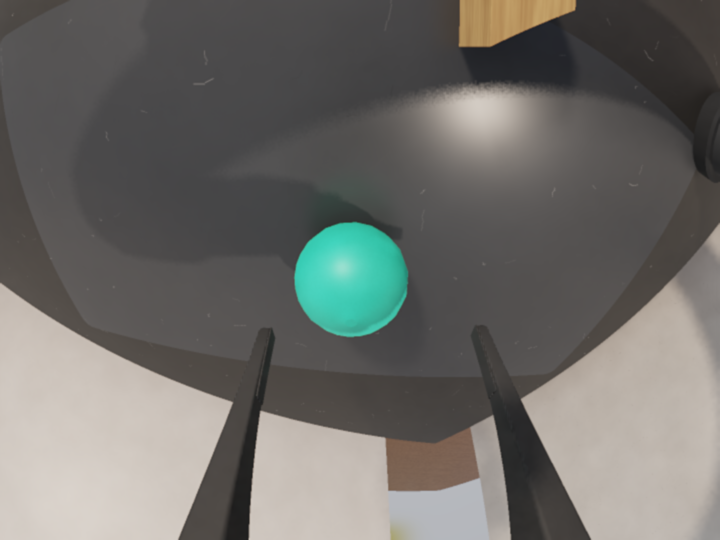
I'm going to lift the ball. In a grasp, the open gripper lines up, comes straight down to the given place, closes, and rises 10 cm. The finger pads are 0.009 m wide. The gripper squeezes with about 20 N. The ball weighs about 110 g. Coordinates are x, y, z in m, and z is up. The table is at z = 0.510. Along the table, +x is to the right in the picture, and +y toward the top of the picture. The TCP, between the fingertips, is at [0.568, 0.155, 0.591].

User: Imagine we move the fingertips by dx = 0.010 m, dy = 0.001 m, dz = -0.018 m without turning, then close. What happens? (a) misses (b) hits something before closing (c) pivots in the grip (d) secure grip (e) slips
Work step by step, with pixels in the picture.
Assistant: Open fingertips: [296, 305] and [481, 303]
Their height above the table: 0.063 m
Way in: clear.
The fingers overlap it by 0.007 m from their tips.
They meet a corner or a slope.
That's too steep for friction to hold.
Answer: e
